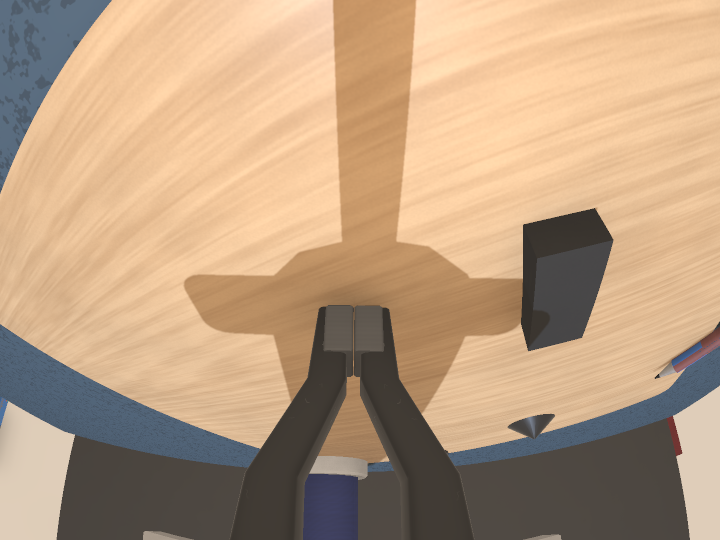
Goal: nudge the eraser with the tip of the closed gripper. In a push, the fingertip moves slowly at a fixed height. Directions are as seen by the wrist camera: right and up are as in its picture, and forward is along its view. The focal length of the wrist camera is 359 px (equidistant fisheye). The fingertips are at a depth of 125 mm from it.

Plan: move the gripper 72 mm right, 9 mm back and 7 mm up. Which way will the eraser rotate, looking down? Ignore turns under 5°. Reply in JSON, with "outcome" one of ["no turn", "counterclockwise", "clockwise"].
{"outcome": "counterclockwise"}
